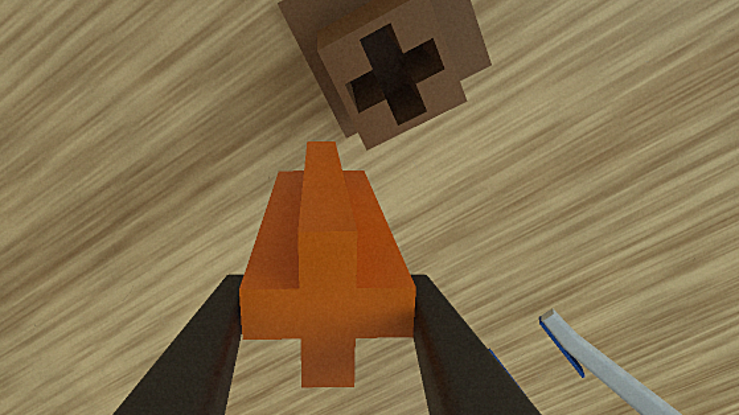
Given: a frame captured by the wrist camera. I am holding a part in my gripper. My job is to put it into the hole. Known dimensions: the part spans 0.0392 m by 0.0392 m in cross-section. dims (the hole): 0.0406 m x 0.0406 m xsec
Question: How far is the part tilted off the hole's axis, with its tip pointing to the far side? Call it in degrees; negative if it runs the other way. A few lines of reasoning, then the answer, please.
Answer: If it were straight, the part would be seen about 23° from end-on
It's seen about 13° from end-on
Its tail end leans 23 - 13 = 10° to the near side, so its tip points to the far side
=> 10
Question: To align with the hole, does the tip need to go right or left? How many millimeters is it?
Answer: 41.6 mm right
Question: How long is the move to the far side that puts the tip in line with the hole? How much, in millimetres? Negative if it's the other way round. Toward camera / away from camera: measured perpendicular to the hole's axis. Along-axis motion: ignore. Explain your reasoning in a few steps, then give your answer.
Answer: Tip at (321, 184), hole at (394, 76)
Gap along the axis ≈ 5.6 mm
Pushed straight in, it lands at (321, 179)
Its miss has a component of 82.2 px to the far side
Scale that way ≈ 2.16 px/mm
Offset = 82.2 / 2.16 = 38.1 mm
=> -38.1
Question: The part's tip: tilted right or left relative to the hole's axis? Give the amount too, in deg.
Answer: 3 deg left
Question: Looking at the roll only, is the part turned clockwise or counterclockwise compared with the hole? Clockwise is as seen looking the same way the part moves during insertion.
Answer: Clockwise
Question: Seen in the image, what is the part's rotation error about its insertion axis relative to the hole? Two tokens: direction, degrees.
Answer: clockwise 27
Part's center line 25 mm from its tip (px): (322, 197)
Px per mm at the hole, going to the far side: 2.4
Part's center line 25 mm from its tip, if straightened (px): (322, 207)
